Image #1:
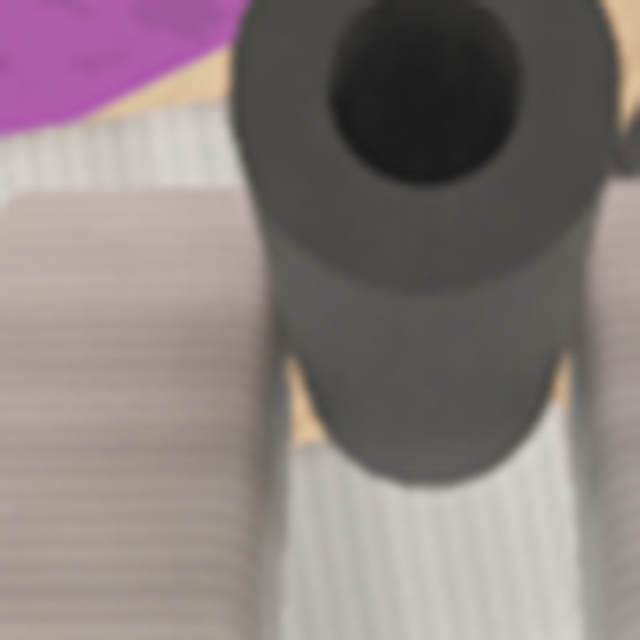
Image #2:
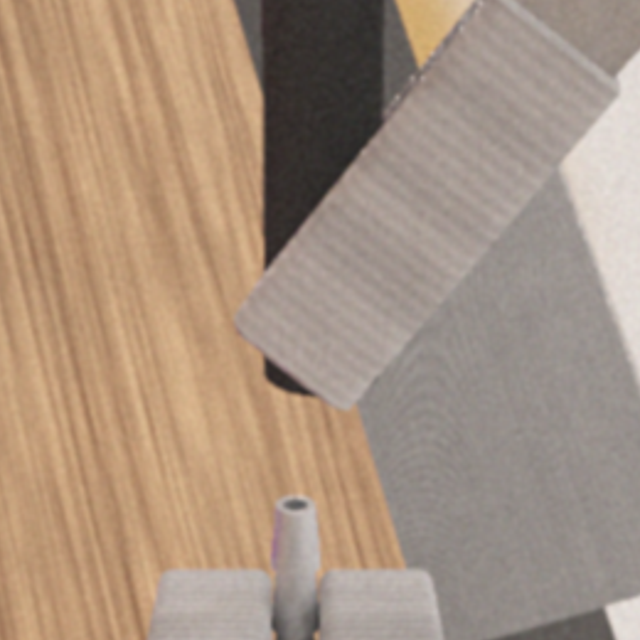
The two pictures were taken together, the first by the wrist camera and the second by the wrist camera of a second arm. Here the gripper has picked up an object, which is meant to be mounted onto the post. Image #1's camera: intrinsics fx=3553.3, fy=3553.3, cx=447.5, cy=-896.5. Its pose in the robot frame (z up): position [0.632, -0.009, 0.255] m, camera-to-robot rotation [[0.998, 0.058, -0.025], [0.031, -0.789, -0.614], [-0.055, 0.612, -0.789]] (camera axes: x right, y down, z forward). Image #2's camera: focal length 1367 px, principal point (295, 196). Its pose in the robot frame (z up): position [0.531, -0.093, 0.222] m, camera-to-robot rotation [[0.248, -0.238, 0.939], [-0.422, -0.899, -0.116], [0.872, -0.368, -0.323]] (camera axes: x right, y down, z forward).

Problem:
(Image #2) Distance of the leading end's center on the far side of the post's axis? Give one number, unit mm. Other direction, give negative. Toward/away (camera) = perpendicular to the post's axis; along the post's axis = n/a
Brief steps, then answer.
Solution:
Leading end at (321, 376), post at (295, 504)
Gap along the axis ≈ 11.8 mm
Pushed straight on, it lands at (320, 511)
Its miss has a component of 6.1 px towards the camera
Scale that way ≈ 5.66 px/mm
Offset = 6.1 / 5.66 = 1.1 mm
=> -1.1
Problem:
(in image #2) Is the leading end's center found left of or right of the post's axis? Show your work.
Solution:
Leading end at (321, 376), post at (295, 504)
Gap along the axis ≈ 11.8 mm
Pushed straight on, it lands at (320, 511)
Its miss has a component of 25.2 px right
Scale that way ≈ 12.13 px/mm
Offset = 25.2 / 12.13 = 2.1 mm
=> Right
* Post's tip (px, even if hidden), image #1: (448, 328)
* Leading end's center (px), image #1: (429, 350)
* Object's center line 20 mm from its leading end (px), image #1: (428, 264)
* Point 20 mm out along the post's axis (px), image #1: (450, 247)
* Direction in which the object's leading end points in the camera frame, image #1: [0.00, 0.44, 0.90]
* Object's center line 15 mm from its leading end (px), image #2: (322, 194)
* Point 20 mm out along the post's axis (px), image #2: (295, 274)
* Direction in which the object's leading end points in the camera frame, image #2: [0.00, 0.97, 0.25]
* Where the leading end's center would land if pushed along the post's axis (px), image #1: (429, 390)
